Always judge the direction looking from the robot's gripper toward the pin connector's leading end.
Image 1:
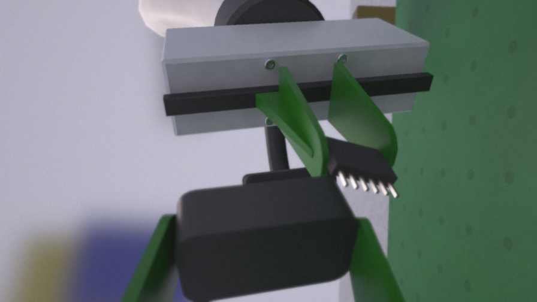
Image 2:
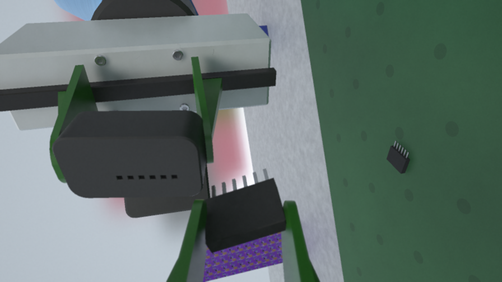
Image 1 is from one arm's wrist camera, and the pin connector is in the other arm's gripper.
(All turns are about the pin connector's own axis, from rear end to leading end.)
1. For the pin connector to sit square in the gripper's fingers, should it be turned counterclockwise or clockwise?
Clockwise

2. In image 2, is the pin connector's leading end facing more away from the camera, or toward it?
Away

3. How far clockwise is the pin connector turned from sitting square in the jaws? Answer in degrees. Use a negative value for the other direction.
-19
